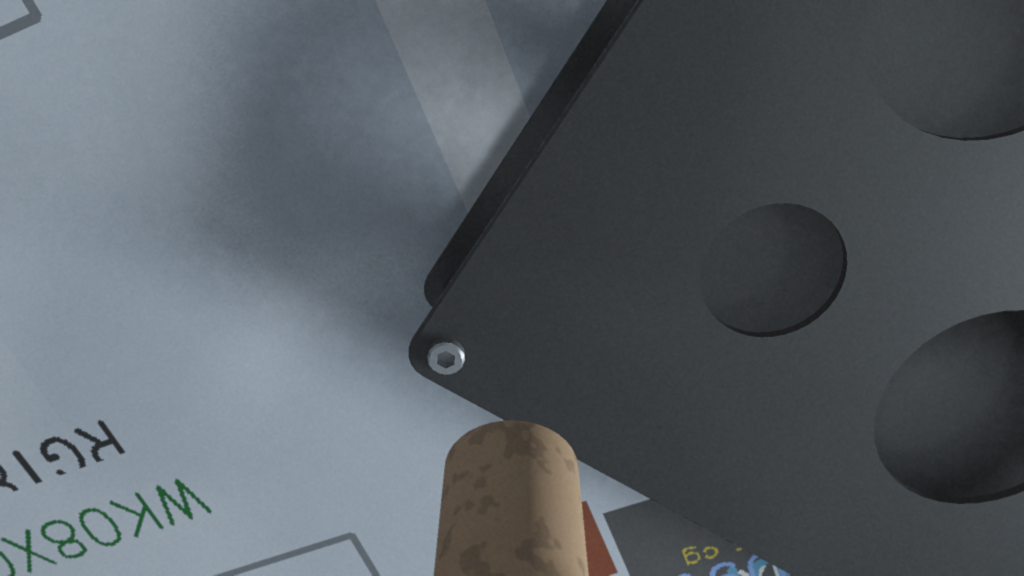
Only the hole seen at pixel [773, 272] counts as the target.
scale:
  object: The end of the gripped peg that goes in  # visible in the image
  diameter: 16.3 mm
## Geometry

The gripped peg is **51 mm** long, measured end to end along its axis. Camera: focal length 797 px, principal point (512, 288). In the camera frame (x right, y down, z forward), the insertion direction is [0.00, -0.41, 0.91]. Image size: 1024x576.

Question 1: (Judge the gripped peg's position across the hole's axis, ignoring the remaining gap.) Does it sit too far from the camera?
Yes.
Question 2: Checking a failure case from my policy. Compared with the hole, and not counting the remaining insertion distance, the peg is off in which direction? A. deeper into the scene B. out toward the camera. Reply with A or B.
A
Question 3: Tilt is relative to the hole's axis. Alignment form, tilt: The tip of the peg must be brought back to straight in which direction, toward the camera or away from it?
The tip must be brought back 7.4° away from the camera.
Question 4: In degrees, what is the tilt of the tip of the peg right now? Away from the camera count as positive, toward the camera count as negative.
-7.4°
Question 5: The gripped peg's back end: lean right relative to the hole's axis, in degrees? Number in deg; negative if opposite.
-2.7
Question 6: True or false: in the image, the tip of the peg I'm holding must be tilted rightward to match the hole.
False
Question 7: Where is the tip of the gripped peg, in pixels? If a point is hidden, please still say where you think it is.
(511, 459)
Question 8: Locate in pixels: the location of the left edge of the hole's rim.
(702, 294)
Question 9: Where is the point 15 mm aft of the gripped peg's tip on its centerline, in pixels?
(510, 558)
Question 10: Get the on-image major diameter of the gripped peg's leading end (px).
99 px
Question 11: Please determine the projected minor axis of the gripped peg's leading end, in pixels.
72 px
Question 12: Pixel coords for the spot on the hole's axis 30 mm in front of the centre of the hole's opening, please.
(855, 381)
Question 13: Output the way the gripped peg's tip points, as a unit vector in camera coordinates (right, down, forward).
[0.00, -0.53, 0.85]
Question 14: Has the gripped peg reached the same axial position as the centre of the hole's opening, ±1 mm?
No
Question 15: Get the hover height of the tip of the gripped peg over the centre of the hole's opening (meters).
0.0239 m
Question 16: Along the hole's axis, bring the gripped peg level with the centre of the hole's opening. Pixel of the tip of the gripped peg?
(511, 362)
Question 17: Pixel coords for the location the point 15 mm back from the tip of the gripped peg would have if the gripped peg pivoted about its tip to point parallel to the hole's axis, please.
(511, 544)
